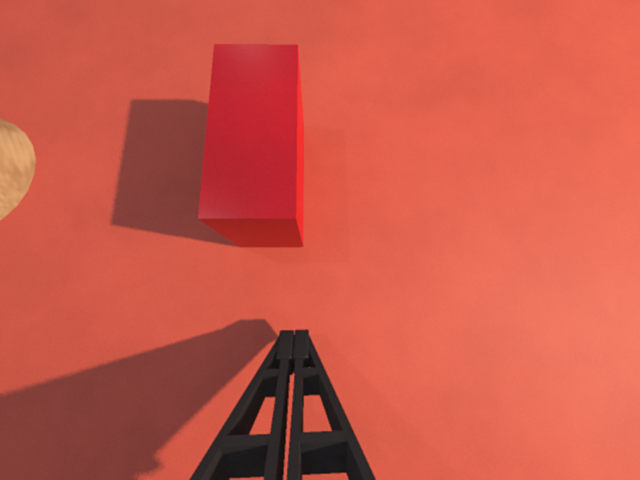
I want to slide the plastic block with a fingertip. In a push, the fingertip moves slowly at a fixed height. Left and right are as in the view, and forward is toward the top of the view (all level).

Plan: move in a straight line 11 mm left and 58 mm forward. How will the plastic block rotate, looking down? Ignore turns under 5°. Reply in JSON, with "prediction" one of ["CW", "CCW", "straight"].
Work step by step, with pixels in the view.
The push goes from (294, 337) to (274, 211).
In the view, it goes mostly up.
The center of mass is at (265, 160). Projected to the push's height, it's at (269, 171).
The push's line passes through the center of mass.
Pushing up, through the center of mass, slides it with almost no turn.
Answer: {"prediction": "straight"}

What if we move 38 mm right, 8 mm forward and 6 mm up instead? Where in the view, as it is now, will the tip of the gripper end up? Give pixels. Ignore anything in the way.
(382, 319)

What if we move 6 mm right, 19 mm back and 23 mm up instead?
(306, 404)

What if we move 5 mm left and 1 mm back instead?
(283, 340)
